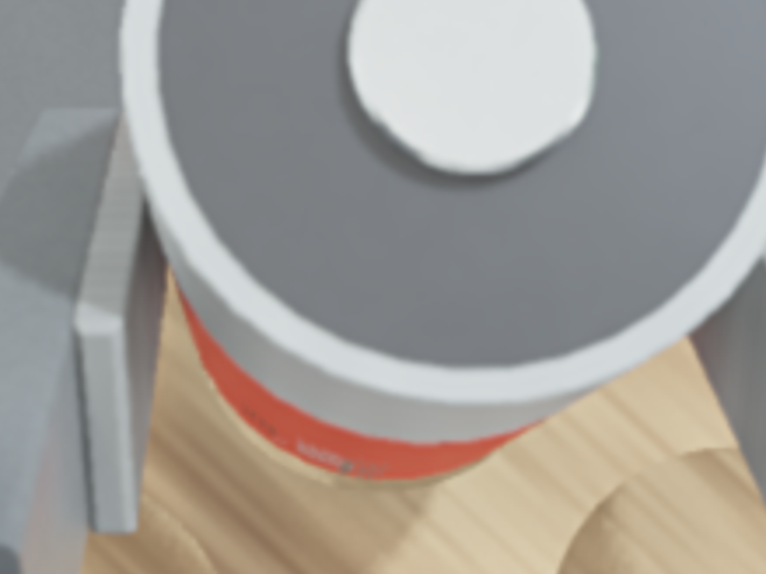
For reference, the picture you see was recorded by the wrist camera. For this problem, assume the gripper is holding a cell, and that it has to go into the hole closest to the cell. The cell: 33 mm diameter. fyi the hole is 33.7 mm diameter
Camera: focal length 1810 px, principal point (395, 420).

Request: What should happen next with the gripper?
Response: It's lined up and straight, so slide it straight in.

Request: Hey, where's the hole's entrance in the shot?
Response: (380, 303)

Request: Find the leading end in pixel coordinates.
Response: (387, 276)

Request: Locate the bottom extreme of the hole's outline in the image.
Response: (380, 492)

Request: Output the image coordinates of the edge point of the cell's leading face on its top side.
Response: (387, 76)

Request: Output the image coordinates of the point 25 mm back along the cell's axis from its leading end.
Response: (412, 212)

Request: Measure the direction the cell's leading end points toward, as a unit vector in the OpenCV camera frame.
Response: [-0.07, 0.09, 0.99]

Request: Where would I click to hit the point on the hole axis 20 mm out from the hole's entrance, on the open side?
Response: (394, 264)

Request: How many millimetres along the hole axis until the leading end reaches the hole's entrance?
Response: Unclear when looking along the axis: probably 3 to 20 mm. A side view would settle it.

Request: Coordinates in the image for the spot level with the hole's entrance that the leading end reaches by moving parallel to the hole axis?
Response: (377, 305)

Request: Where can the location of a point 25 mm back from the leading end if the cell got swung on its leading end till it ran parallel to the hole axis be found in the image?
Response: (408, 213)

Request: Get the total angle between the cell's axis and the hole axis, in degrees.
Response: 1
